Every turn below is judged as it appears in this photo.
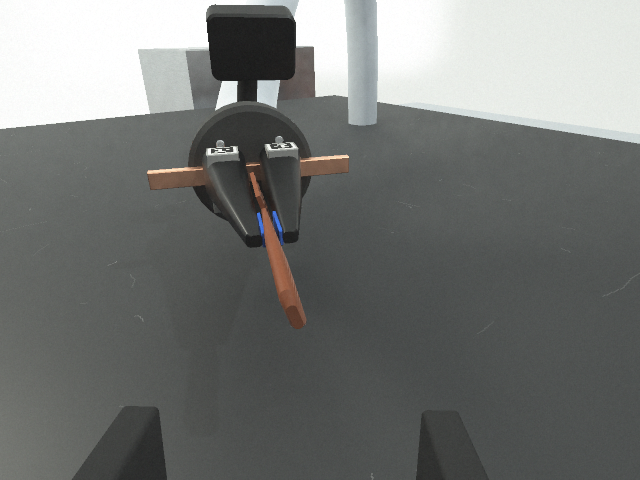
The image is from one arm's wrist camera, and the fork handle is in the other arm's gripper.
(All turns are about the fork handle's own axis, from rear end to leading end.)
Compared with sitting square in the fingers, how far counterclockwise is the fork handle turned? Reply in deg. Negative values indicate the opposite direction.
+17
